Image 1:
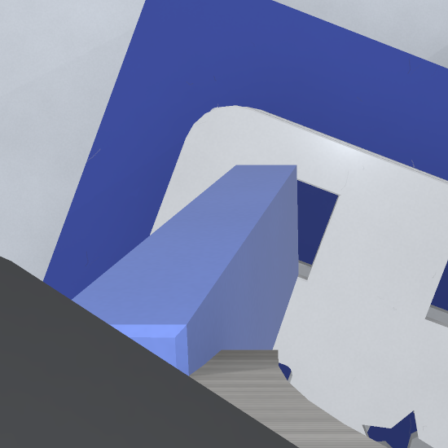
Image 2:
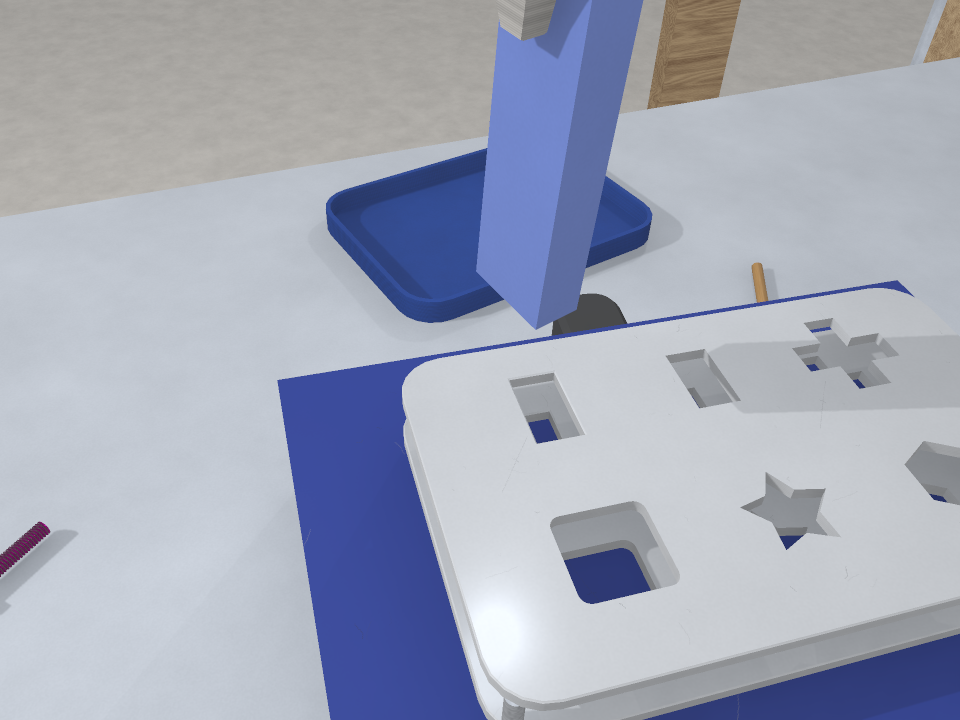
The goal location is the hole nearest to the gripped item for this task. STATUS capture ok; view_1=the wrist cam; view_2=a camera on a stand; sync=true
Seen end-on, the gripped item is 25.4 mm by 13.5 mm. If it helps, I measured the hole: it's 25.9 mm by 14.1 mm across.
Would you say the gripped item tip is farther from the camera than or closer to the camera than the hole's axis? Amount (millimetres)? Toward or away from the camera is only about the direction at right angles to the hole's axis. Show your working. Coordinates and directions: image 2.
Tip at (525, 292), hole at (546, 405)
Gap along the axis ≈ 36.9 mm
Pushed straight in, it lands at (516, 393)
Its miss has a component of 8.8 px farther from the camera
Scale that way ≈ 2.44 px/mm
Offset = 8.8 / 2.44 = 3.6 mm
So: Farther, 3.6 mm
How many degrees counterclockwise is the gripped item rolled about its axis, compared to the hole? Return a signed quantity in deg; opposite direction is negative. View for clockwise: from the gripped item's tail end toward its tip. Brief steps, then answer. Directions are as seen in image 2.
Across its tip, its midline runs from (507, 301) to (542, 284)
Matched to the hole, that would run from (503, 295) to (546, 289)
So it's rolled about 21° counterclockwise
So: 21
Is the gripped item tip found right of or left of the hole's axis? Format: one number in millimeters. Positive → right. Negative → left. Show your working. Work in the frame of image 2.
Tip at (525, 292), hole at (546, 405)
Gap along the axis ≈ 36.9 mm
Pushed straight in, it lands at (516, 393)
Its miss has a component of 30.6 px left
Scale that way ≈ 3.48 px/mm
Offset = 30.6 / 3.48 = 8.8 mm
So: -8.8
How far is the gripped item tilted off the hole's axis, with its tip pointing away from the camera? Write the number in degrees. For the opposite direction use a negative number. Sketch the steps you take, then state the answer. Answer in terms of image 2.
Tip at (525, 292)
50 mm back along its center line: (550, 127)
If it were straight, that would be at (540, 114)
The difference has a component of 10.3 px closer to the camera
At about 2.12 px/mm, that's 10.3 / 2.12 = 4.9 mm
Its tail end leans asin(4.9 / 50) = 6° that way, so its tip points farther from the camera
So: 6
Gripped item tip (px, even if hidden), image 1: (268, 219)
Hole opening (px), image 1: (300, 229)
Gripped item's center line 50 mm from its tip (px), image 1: (215, 302)
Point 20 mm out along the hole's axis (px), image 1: (293, 242)
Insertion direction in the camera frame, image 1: [-0.03, -0.05, 1.00]
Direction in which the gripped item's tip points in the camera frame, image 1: [0.00, -0.16, 0.99]
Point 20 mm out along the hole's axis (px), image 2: (552, 353)
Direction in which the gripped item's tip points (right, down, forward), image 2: [-0.07, 0.67, 0.74]
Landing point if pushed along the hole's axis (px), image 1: (285, 199)
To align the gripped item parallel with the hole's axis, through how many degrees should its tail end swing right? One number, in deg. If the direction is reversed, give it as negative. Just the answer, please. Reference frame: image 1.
2
